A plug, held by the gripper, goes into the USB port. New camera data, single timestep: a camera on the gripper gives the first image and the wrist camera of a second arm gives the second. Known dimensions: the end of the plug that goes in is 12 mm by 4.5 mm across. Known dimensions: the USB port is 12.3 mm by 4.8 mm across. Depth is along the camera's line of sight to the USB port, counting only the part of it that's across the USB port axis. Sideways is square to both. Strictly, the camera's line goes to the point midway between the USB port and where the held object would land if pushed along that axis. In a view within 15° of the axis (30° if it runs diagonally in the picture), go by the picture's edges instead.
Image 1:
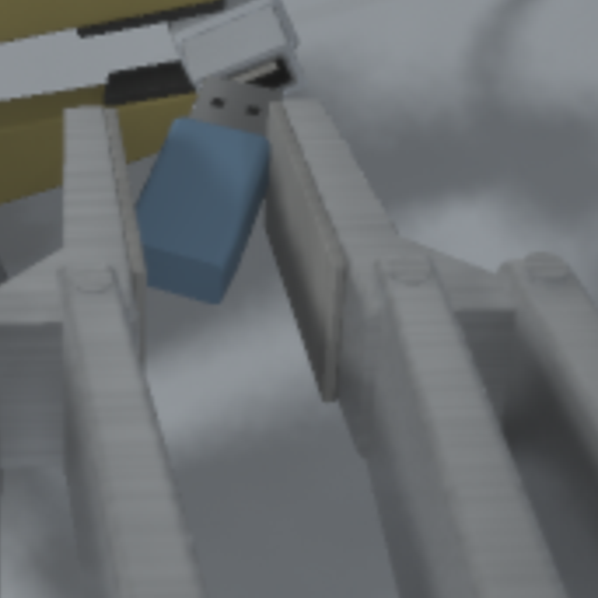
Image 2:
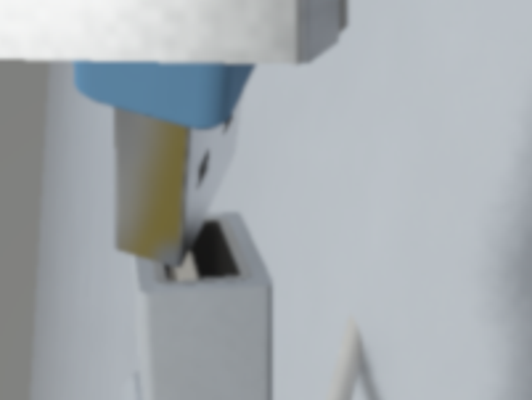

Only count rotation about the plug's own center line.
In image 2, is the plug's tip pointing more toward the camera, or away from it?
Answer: Away
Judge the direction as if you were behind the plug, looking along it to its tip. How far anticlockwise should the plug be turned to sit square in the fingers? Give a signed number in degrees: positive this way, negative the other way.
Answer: -3
